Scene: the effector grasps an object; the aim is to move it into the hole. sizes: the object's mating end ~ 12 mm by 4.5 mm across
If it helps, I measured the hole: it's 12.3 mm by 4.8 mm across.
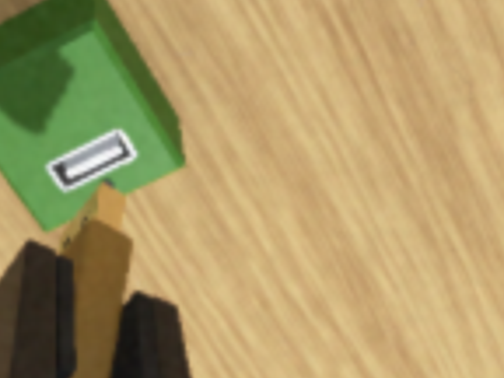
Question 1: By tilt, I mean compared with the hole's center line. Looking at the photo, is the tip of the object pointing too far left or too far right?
It's pointing too far right.
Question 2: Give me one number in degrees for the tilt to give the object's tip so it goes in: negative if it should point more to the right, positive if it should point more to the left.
+9°
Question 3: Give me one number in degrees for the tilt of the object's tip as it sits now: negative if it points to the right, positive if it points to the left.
-9°
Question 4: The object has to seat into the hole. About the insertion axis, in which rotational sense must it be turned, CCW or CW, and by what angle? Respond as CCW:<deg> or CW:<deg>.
CW:30
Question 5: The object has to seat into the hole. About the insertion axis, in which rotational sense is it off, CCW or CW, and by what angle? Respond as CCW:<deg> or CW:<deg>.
CCW:30
